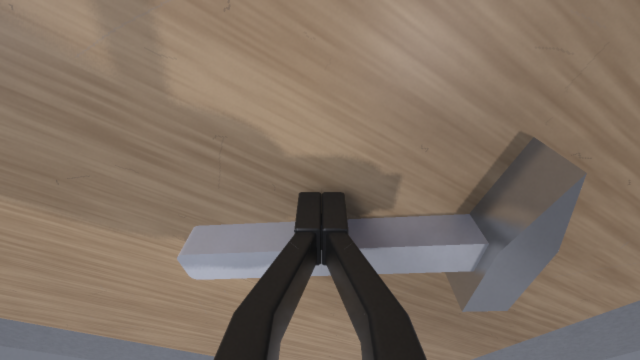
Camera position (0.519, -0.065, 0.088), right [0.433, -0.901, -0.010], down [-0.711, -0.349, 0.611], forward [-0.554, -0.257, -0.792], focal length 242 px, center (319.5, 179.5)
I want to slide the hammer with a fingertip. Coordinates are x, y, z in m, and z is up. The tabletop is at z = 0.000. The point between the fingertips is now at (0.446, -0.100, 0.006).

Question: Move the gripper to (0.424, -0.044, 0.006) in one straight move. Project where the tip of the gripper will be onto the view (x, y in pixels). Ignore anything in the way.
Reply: (193, 202)

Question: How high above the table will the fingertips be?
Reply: 0.006 m

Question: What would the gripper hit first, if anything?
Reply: Nothing

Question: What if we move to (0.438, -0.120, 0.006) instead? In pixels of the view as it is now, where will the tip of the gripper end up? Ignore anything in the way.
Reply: (349, 232)
